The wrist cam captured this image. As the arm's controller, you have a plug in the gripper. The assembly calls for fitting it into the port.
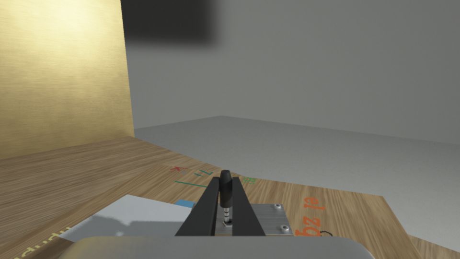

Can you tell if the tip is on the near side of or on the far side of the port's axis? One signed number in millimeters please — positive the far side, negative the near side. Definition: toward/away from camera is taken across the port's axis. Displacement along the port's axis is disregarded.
1.1
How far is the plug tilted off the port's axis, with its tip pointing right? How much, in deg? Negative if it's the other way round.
1
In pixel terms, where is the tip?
(226, 220)
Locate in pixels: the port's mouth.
(229, 221)
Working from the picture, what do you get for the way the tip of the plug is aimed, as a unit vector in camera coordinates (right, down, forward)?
[0.02, 0.98, 0.20]
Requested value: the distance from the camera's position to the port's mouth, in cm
17.9 cm
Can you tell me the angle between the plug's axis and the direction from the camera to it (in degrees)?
55 degrees
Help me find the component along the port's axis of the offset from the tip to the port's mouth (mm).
0.2 mm
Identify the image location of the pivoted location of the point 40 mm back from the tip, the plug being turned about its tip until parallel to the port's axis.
(226, 172)
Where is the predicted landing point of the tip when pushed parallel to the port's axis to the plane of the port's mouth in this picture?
(226, 221)
